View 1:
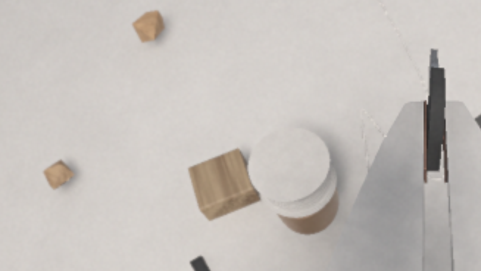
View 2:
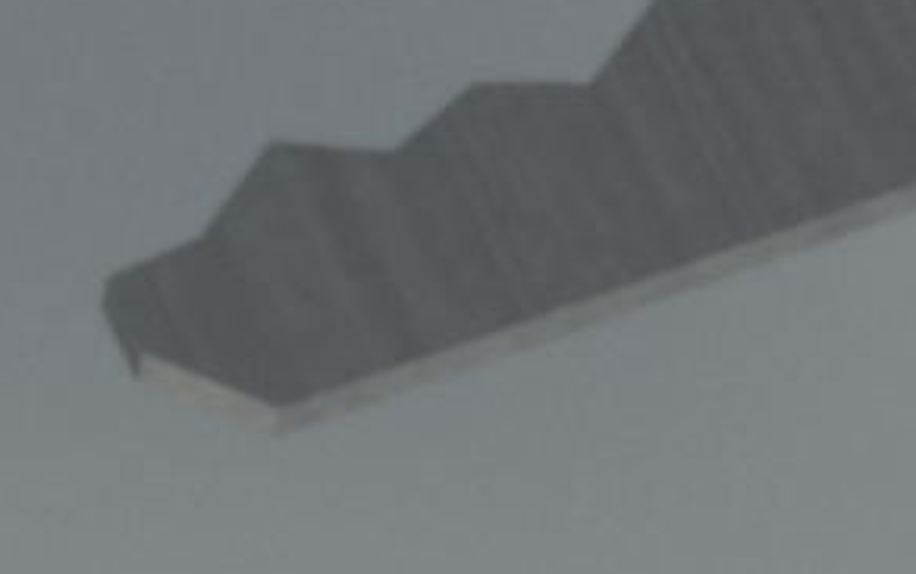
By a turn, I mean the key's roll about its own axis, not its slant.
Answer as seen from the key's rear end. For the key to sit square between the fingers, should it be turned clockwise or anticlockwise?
anticlockwise
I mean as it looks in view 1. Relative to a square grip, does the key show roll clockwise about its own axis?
yes
